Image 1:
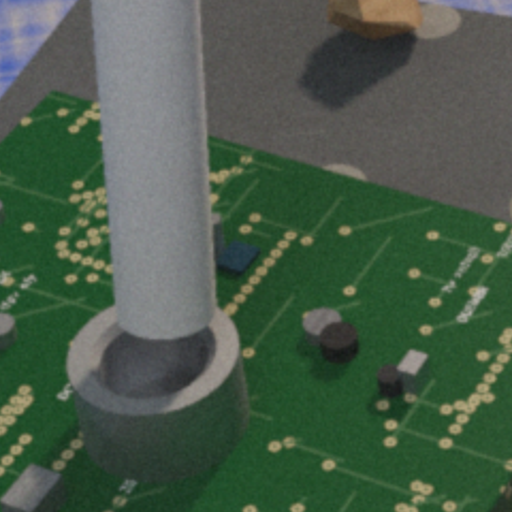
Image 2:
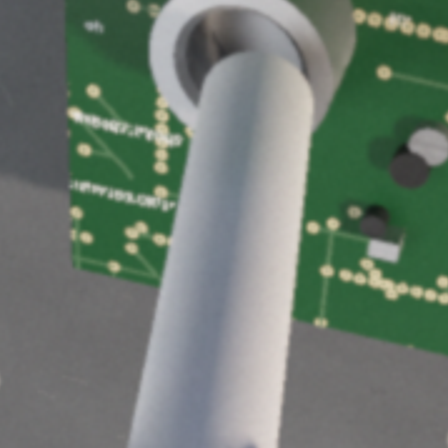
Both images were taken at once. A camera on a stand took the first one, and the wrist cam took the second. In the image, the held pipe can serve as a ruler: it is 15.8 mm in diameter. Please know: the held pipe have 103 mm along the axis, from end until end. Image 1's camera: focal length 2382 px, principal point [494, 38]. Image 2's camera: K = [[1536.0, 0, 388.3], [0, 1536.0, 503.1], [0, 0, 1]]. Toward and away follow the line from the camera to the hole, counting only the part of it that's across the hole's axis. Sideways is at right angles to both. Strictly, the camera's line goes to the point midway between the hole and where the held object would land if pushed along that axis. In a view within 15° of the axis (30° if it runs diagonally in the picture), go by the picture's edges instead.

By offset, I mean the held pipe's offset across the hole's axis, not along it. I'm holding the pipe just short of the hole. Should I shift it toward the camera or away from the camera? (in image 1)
I should shift it toward the camera.
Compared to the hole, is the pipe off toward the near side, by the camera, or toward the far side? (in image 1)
Toward the far side, 2.6 mm.
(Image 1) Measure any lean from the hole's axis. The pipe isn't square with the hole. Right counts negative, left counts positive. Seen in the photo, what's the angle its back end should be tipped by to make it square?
6°
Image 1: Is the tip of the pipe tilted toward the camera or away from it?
toward
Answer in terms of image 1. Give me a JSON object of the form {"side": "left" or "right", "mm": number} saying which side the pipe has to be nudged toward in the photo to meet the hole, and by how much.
{"side": "left", "mm": 3.3}
